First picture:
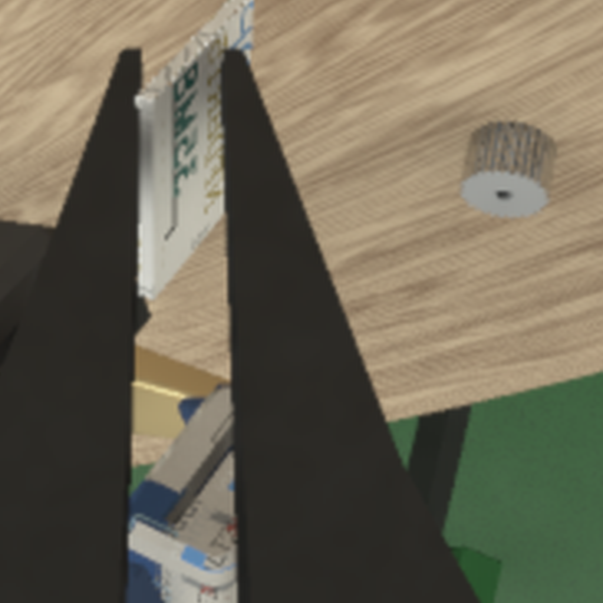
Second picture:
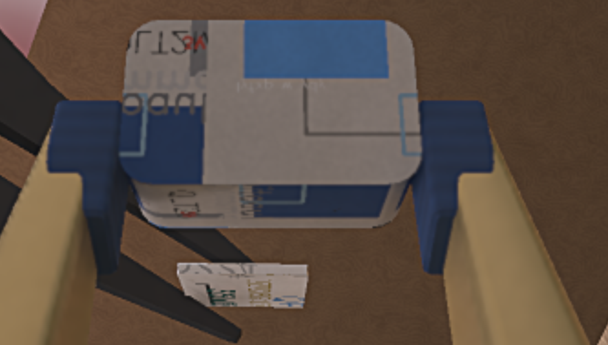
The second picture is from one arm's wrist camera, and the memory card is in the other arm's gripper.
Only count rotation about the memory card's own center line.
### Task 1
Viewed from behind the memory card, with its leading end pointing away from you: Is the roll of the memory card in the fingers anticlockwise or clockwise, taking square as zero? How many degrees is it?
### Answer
clockwise, 30°
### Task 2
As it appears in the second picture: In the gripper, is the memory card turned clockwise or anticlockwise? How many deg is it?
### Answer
anticlockwise, 30°
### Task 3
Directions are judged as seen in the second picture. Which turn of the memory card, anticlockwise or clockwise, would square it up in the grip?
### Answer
clockwise
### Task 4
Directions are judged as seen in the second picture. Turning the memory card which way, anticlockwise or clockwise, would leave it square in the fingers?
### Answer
clockwise
